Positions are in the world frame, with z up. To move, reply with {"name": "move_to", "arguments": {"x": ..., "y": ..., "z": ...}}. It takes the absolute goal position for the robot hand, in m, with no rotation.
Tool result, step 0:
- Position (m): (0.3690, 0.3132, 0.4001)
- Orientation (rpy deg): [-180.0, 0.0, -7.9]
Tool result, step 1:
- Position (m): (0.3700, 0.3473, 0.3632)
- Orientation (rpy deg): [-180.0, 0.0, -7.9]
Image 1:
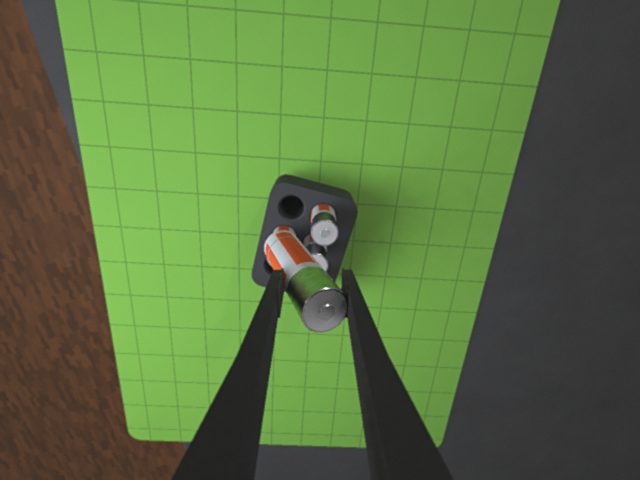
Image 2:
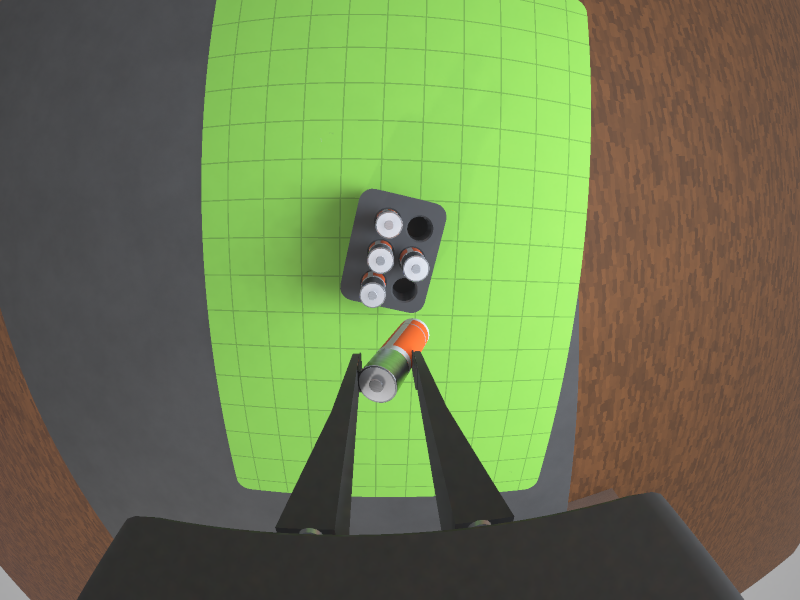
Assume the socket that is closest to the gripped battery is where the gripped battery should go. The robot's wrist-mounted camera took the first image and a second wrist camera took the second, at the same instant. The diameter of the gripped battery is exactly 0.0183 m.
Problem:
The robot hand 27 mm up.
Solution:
{"name": "move_to", "arguments": {"x": 0.3700, "y": 0.3473, "z": 0.3902}}

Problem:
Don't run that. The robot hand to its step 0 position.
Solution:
{"name": "move_to", "arguments": {"x": 0.3690, "y": 0.3132, "z": 0.4001}}
